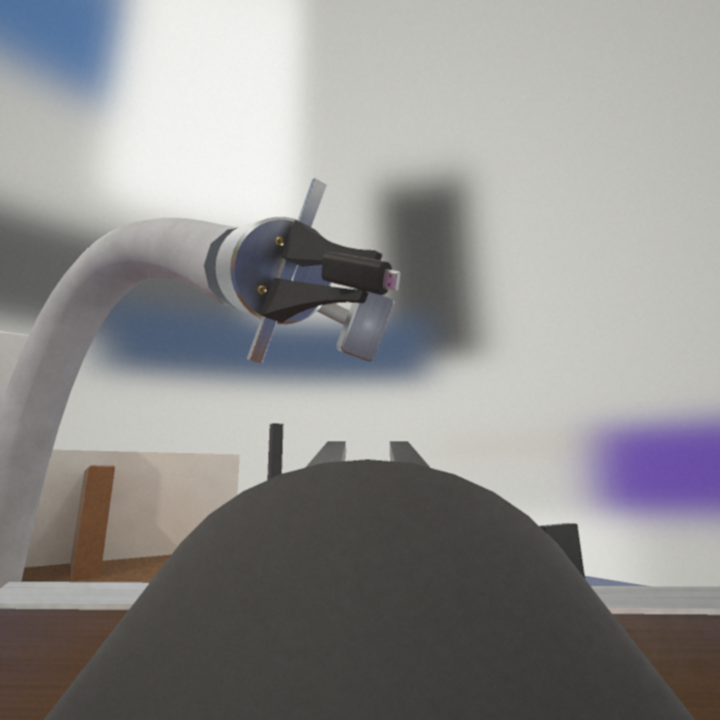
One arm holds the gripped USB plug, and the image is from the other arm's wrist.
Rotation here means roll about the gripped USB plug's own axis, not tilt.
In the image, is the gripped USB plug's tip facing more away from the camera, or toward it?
Toward
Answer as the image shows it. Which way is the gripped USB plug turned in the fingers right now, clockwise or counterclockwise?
Counterclockwise
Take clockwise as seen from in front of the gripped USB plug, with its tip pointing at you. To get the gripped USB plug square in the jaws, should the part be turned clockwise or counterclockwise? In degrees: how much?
Clockwise, 20 degrees
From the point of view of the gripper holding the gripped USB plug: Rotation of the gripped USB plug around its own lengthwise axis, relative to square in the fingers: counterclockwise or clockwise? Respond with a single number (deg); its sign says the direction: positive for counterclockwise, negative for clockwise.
-20
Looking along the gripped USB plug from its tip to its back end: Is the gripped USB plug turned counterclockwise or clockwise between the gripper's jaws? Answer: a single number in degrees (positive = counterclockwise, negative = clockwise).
+20
